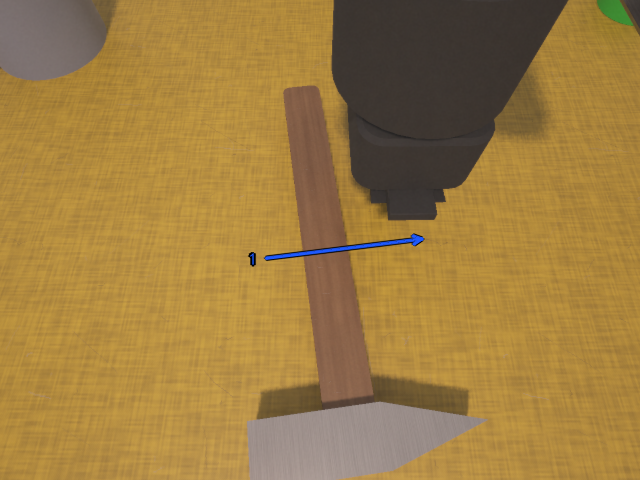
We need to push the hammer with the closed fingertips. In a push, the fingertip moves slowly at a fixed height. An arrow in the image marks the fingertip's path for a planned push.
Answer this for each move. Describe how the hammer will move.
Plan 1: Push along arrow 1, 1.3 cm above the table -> It slides, and turns clockwise by about 45° (seen from above).
